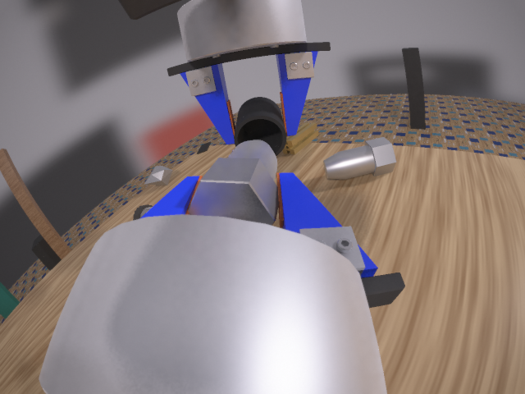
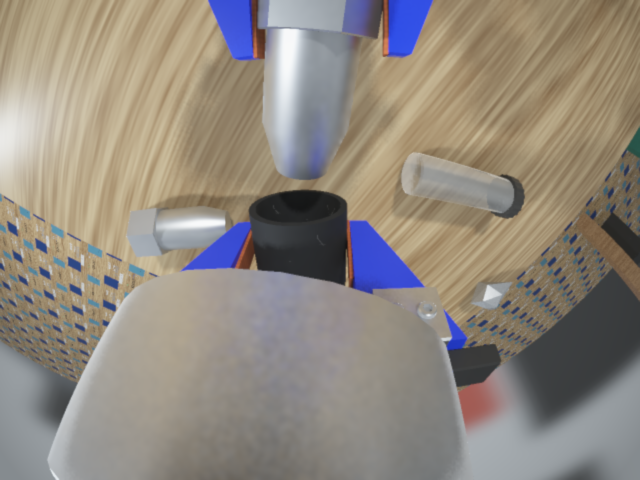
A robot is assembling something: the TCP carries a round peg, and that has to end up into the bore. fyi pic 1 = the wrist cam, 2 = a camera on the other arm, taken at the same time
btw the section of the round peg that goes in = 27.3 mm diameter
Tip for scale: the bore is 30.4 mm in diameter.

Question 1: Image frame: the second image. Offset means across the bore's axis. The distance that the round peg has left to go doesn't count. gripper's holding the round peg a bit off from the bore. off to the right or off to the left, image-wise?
to the right
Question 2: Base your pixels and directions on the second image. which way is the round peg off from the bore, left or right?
right
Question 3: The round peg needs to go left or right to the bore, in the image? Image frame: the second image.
Left
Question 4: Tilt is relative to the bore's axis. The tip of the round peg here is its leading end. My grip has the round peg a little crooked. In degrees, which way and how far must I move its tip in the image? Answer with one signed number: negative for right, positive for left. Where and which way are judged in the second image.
-6°
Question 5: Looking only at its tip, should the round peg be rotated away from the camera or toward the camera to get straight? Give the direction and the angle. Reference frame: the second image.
Toward the camera, 14°
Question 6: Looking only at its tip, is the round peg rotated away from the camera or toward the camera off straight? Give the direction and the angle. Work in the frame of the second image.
Away from the camera, 14°
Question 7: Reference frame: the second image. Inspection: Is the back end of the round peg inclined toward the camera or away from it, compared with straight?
The back end is inclined 14° toward the camera.
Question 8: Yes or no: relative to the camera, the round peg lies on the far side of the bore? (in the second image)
Yes
